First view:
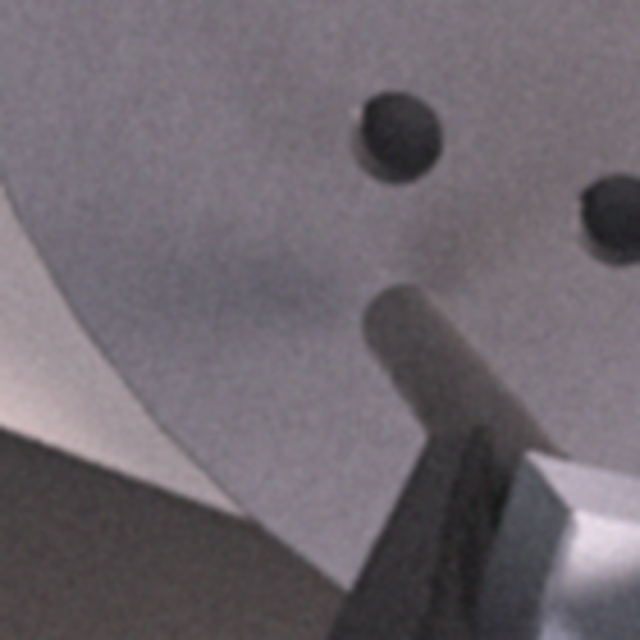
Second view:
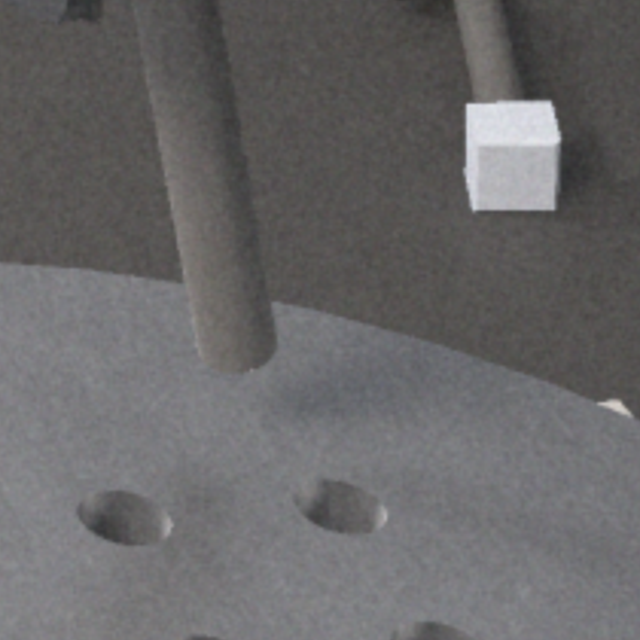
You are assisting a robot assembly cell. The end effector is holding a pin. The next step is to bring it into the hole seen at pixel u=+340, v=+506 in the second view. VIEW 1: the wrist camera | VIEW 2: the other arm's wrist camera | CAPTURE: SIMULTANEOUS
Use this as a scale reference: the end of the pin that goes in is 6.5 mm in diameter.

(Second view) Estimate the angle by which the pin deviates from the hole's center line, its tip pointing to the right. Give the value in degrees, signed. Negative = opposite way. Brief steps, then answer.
Tip at (238, 351)
30 mm back along its center line: (186, 61)
If it were straight, that would be at (304, 21)
The difference has a component of 103.7 px to the left
At about 13.08 px/mm, that's 103.7 / 13.08 = 7.9 mm
Its rear end leans asin(7.9 / 30) = 15° that way, so its tip points to the right
So: 15
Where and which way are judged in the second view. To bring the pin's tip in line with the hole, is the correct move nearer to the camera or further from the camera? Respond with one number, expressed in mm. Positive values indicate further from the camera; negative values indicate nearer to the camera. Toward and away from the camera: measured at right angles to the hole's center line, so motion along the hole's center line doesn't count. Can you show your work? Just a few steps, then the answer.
The second view: tip at (238, 351), hole at (340, 506)
The first view: tip at (401, 322), hole at (396, 138)
Let g be the gap along the axis, d the offset away from the second view's camera, and s the offset to the right in the second view
s ≈ -10.3 mm
In the second view it looks 10.0 mm out along the axis: 0.85 g + 0.53 d + 0.01 s = 10.0
In the first view it looks 10.4 mm out along the axis: 0.25 g + 0.96 d - 0.15 s = 10.4
Solving: g = 7.3 mm, d = 7.3 mm
So: -7.3
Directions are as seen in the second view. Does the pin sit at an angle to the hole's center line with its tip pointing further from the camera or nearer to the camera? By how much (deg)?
further, 15°
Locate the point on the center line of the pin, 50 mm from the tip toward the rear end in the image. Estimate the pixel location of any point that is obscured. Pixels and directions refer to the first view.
(594, 575)
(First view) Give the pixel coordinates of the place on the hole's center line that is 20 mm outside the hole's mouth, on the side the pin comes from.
(350, 193)
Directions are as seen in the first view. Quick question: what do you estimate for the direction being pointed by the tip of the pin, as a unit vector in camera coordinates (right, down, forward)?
[-0.36, -0.26, 0.90]
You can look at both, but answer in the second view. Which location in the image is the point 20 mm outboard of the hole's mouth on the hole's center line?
(387, 289)
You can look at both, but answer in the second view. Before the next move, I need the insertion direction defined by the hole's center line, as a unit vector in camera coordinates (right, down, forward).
[-0.12, 0.93, 0.36]
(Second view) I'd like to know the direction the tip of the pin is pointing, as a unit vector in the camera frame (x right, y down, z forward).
[0.21, 0.84, 0.51]
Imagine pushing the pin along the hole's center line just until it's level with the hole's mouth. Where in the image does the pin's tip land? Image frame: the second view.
(223, 428)
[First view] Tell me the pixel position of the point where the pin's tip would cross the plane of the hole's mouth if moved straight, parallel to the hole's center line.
(415, 297)
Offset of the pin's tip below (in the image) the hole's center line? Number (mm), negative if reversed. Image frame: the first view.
12.6
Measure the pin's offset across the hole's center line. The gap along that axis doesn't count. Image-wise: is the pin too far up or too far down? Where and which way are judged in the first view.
Too far down
